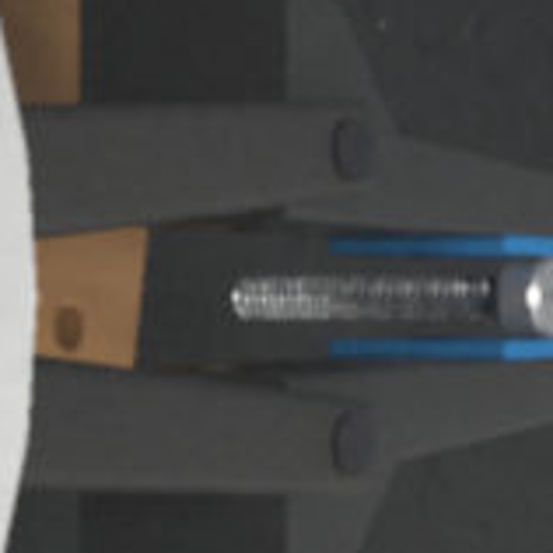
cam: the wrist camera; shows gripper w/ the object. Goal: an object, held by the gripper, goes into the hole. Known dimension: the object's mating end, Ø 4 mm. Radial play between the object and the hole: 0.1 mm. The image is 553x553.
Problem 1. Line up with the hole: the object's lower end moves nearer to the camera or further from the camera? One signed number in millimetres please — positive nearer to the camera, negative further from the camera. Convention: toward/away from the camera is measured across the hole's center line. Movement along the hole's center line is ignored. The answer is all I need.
12.2
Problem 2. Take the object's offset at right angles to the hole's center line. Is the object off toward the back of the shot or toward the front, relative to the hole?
Toward the back
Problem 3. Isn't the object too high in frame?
Yes
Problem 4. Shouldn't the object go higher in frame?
No
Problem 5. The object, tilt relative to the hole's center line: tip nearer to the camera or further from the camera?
Further
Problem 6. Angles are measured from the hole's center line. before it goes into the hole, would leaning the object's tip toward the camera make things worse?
no
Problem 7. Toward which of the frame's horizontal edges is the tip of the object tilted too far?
Toward the bottom edge
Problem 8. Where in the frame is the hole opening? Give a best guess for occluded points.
[71, 327]
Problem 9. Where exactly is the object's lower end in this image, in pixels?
[245, 297]
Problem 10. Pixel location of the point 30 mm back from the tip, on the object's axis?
[520, 297]
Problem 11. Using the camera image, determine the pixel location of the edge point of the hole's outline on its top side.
[73, 303]
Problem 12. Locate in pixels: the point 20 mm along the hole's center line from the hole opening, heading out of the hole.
[260, 337]
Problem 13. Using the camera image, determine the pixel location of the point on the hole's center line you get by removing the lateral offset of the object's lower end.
[163, 332]
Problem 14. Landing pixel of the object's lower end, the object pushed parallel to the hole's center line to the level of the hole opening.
[158, 293]
